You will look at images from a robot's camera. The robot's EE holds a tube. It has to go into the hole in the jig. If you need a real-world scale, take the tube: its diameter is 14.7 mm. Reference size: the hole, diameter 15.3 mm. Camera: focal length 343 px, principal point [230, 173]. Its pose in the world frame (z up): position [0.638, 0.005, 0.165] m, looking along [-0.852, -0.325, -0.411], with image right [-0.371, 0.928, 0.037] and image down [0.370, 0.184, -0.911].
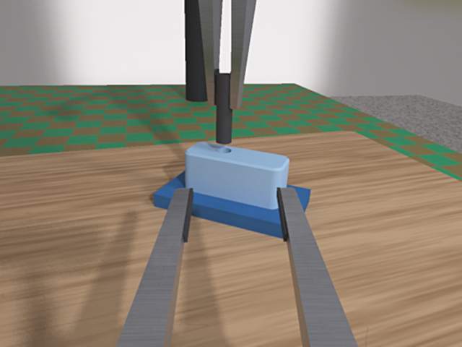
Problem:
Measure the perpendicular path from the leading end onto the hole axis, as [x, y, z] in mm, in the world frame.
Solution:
[-0.1, -0.1, 0.0]

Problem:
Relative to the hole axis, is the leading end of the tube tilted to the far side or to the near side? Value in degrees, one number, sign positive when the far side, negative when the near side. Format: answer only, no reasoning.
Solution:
0

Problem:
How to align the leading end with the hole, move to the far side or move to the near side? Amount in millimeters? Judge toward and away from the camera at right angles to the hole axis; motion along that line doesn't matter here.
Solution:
Hard to tell from this view: somewhere between 9 mm to the near side and 3 mm to the far side. I'd look again from closer, or from another side.

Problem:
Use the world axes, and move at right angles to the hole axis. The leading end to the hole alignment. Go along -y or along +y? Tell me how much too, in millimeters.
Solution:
0 mm

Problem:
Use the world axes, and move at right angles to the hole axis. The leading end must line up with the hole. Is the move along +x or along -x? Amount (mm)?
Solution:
0 mm

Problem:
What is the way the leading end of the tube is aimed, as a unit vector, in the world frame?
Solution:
[0.00, 0.00, -1.00]

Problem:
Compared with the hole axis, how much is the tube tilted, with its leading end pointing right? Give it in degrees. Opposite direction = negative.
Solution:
0

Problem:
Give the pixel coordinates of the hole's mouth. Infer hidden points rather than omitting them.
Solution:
[223, 150]

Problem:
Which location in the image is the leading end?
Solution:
[223, 141]

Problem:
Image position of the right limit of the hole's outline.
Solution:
[231, 150]

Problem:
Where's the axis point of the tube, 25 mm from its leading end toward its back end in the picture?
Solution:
[224, 115]

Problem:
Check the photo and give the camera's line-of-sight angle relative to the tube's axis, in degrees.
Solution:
71

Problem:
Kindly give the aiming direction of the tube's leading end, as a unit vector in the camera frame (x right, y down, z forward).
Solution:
[-0.03, 0.91, 0.41]

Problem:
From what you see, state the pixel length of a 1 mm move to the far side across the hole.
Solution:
0.4

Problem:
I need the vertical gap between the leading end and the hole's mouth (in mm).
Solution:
8

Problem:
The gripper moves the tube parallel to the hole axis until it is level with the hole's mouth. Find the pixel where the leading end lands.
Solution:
[223, 150]

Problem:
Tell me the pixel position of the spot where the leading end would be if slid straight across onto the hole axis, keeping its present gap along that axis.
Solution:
[223, 141]

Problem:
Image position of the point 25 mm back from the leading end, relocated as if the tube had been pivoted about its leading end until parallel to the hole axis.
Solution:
[224, 115]
